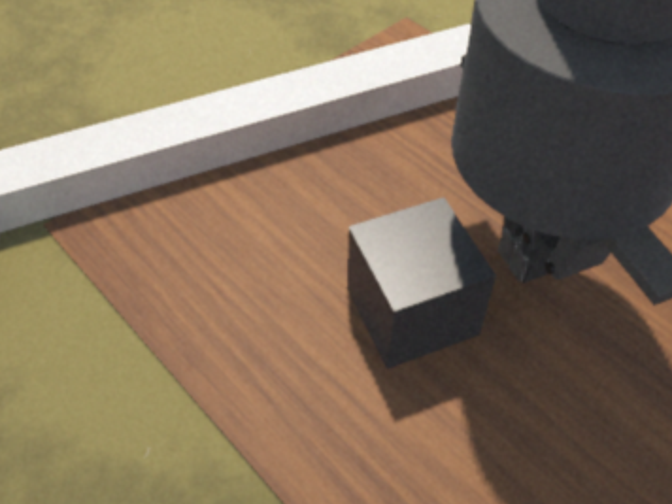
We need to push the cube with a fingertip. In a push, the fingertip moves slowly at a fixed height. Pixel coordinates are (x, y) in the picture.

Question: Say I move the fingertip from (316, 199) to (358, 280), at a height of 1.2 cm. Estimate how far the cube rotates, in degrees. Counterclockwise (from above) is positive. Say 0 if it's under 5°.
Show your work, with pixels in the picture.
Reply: In the picture, it goes mostly down.
The center of mass is at (415, 282). Projected to the push's height, it's at (414, 293).
The push's line passes left of the center of mass.
Pushing down, left of the center of mass, turns it counterclockwise.
Answer: 42
